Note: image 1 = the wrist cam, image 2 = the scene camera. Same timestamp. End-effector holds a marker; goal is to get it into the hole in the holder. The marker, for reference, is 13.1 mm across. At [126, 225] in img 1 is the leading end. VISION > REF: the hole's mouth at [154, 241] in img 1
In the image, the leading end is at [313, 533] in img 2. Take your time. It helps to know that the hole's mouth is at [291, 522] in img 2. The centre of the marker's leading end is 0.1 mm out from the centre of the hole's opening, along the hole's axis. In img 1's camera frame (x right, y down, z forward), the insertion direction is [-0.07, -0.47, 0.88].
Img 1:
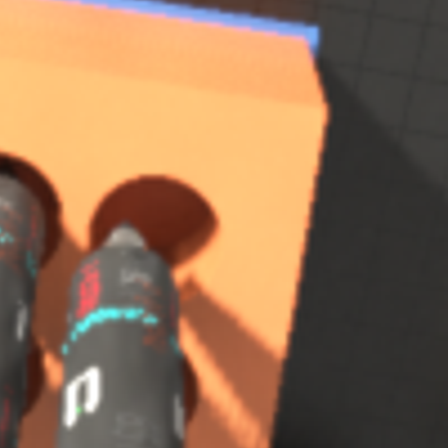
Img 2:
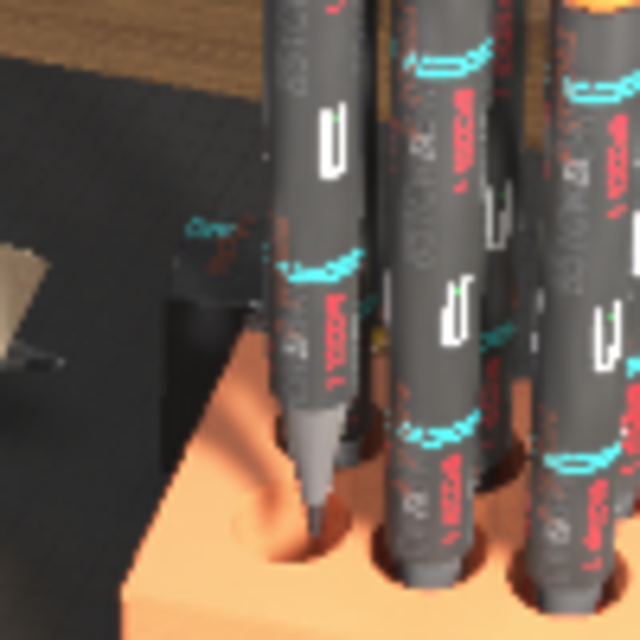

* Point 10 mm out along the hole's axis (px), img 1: [155, 264]
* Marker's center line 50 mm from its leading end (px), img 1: [123, 354]
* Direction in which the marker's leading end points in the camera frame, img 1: [-0.07, -0.47, 0.88]
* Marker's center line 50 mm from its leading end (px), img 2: [313, 269]
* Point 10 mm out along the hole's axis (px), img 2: [290, 471]
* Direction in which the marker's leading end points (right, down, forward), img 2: [0.07, 0.64, 0.76]
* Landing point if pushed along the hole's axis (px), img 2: [313, 534]
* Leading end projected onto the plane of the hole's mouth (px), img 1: [126, 225]
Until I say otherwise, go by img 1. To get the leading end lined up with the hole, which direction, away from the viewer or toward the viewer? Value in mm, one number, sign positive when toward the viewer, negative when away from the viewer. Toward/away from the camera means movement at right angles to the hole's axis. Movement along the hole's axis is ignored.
-2.1
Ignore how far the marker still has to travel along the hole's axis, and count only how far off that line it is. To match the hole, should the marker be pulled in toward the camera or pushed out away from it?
Pushed out
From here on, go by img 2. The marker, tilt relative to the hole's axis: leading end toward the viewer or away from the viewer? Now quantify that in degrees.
0°
